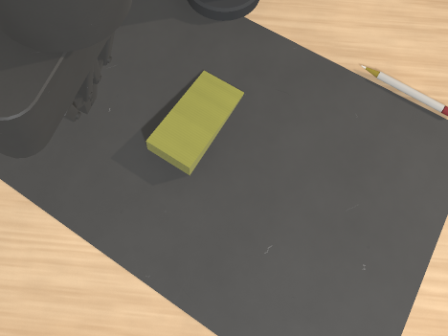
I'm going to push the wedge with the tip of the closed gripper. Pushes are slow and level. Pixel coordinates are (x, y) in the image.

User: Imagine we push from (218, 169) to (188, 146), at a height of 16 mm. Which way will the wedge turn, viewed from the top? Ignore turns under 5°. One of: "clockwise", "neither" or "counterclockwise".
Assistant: clockwise
